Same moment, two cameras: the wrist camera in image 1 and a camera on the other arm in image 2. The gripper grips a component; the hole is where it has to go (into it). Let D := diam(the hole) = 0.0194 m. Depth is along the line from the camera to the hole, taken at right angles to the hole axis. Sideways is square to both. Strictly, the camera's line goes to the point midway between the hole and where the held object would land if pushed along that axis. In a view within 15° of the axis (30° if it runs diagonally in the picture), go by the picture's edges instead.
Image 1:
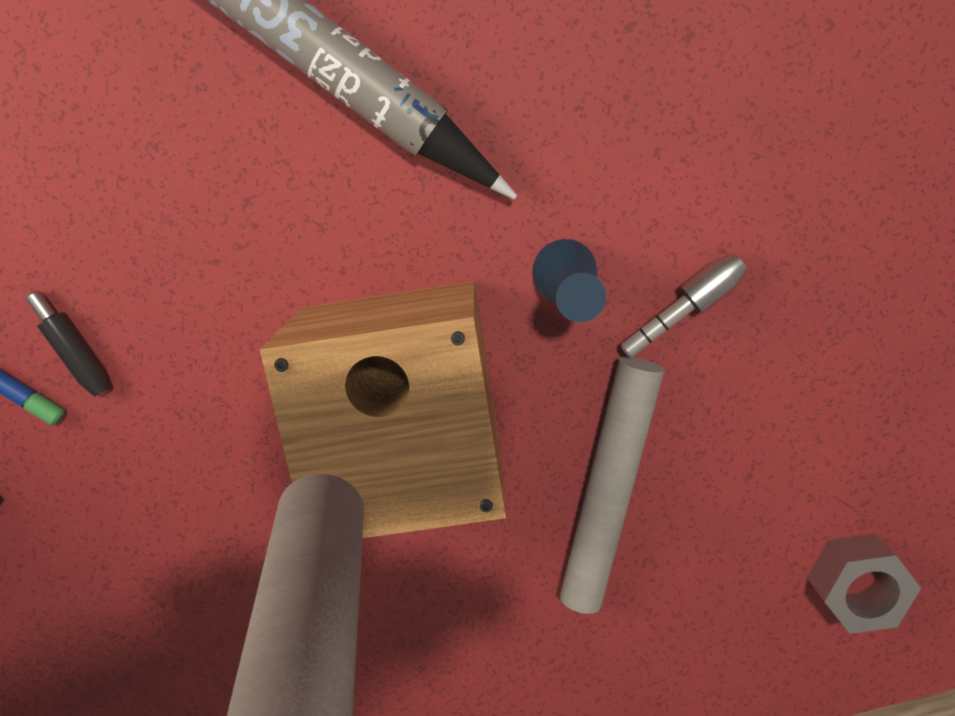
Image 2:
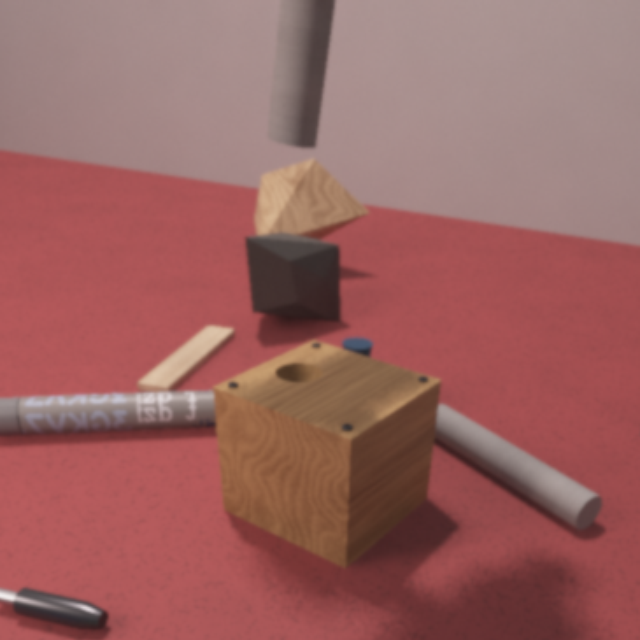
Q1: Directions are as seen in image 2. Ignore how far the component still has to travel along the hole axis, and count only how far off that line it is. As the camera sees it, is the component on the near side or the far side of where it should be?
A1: the far side
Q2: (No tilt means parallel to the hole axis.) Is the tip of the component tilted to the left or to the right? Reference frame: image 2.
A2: The tip is tilted to the left.
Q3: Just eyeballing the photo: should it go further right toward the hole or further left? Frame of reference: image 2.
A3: It should go further right.
